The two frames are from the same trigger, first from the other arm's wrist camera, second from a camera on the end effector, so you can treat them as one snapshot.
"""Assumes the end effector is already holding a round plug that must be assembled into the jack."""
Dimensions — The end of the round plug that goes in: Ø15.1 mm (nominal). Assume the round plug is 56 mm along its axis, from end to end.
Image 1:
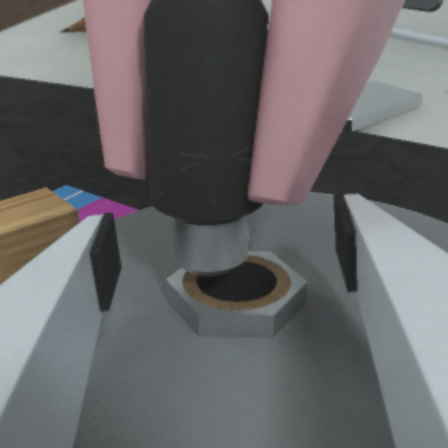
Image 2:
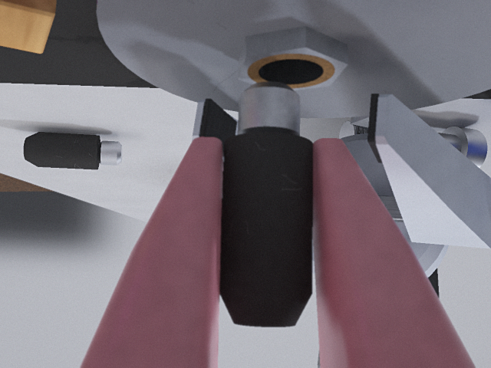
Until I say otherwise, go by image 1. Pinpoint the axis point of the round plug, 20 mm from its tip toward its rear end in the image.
[207, 167]
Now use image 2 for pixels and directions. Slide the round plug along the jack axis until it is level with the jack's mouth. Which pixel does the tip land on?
[269, 75]
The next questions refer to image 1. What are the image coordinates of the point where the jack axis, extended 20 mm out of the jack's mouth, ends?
[238, 187]
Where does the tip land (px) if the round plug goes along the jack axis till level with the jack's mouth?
[209, 279]
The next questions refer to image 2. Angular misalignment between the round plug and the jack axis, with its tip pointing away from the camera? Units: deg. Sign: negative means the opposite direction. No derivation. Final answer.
0.4
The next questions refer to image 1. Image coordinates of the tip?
[209, 262]
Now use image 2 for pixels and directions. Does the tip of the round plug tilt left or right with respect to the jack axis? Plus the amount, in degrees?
right, 1.0°
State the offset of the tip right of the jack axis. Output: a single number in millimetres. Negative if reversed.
-5.2
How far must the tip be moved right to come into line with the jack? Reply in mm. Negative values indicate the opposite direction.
5.2
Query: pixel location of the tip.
[269, 89]
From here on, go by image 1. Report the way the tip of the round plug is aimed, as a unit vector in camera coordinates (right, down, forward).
[-0.01, 0.89, 0.46]
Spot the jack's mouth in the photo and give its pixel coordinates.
[236, 280]
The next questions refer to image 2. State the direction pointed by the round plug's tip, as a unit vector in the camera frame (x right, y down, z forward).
[0.03, -0.98, 0.20]
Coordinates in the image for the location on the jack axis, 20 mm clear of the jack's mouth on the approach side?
[291, 151]
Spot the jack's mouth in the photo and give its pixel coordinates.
[290, 72]
